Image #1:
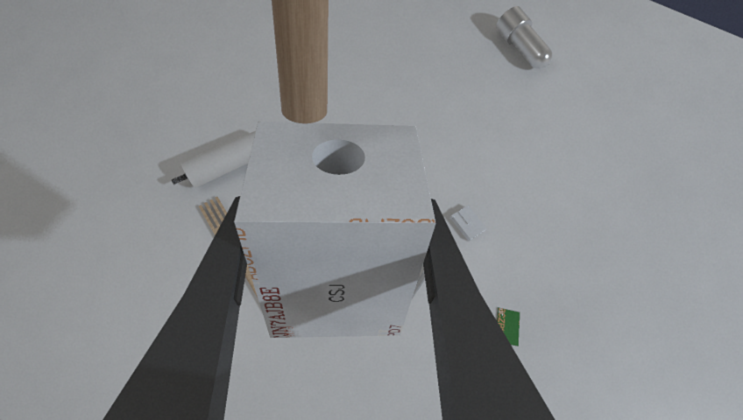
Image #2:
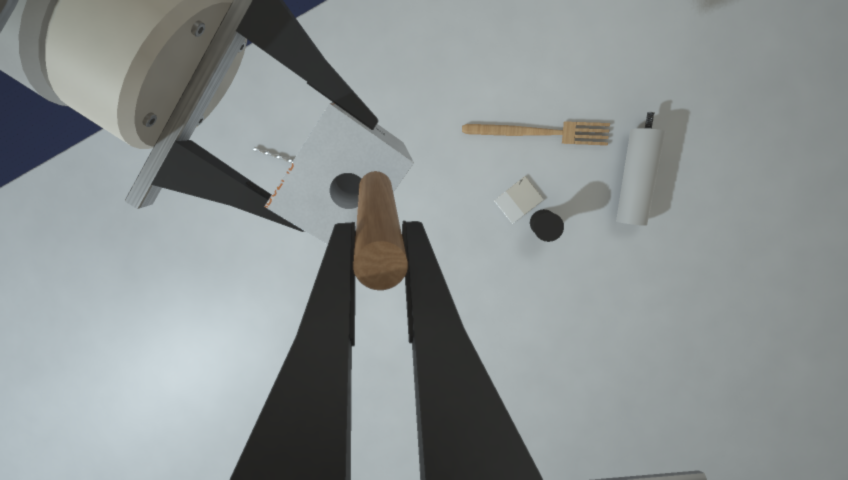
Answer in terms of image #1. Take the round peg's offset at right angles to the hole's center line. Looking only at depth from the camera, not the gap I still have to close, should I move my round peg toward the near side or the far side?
Toward the near side.

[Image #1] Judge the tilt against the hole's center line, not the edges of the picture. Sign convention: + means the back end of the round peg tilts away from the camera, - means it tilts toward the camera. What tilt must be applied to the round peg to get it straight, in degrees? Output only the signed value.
-2

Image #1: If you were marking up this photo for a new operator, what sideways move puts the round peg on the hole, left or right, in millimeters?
Right, 8.0 mm

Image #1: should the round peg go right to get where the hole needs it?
yes
